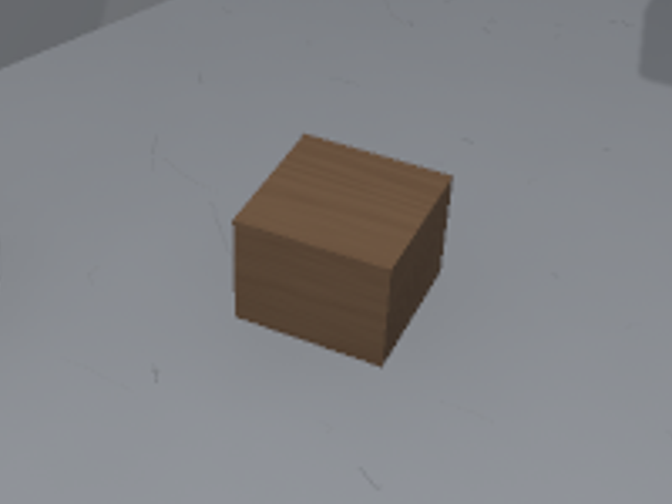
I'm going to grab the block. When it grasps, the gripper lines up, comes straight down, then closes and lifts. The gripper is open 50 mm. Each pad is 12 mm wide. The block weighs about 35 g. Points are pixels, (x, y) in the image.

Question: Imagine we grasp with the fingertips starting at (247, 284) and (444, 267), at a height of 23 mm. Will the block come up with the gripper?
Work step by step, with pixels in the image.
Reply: Way in: clear.
The fingers overlap it by 10 mm from their tips.
They meet a corner or a slope.
That's too steep for friction to hold.
Answer: No.
